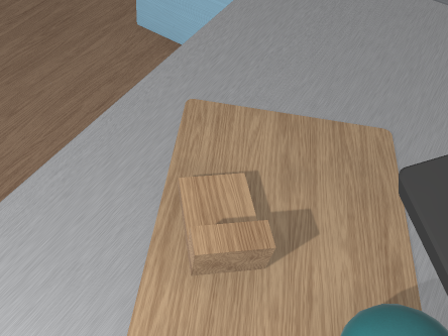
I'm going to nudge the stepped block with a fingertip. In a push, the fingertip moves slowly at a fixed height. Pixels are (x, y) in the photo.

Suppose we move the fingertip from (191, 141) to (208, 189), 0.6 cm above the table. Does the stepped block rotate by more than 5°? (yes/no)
no

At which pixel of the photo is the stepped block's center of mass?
(222, 228)
